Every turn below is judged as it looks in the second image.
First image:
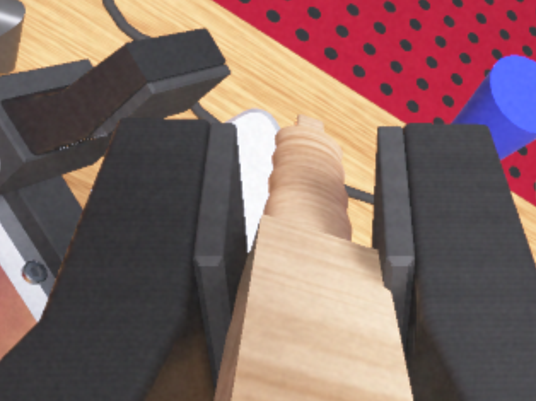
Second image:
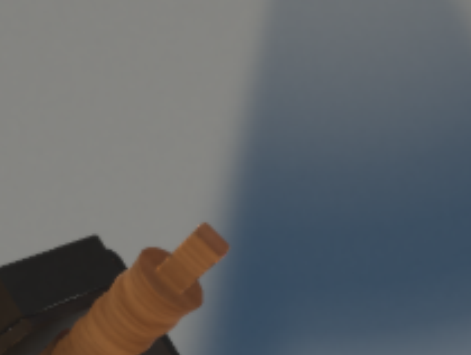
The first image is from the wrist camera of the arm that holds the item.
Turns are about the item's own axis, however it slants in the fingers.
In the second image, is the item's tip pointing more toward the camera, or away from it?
toward
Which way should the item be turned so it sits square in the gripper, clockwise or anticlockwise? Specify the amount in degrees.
clockwise, 18°
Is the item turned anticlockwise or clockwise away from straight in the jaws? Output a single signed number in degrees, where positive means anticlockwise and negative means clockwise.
18
